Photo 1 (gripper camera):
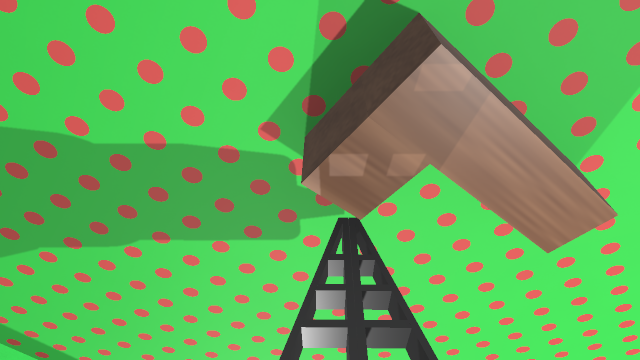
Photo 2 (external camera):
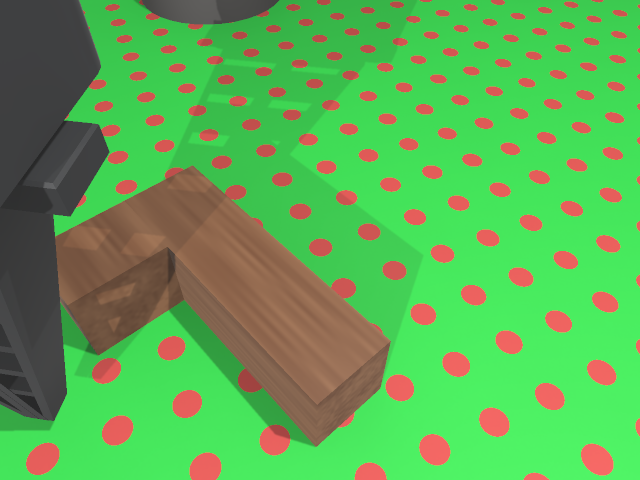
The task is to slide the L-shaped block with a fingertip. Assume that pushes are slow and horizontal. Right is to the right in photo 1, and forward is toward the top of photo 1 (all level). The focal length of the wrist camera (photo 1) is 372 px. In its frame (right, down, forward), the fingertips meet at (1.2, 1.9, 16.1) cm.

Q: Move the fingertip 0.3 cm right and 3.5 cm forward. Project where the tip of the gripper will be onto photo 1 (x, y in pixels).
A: (361, 157)

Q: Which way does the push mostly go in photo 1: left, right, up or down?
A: up

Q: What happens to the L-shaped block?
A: It slides, and turns clockwise by about 15° (seen from above).

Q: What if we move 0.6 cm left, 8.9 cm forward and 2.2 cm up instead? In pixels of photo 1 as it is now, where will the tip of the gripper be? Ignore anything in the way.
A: (344, 26)
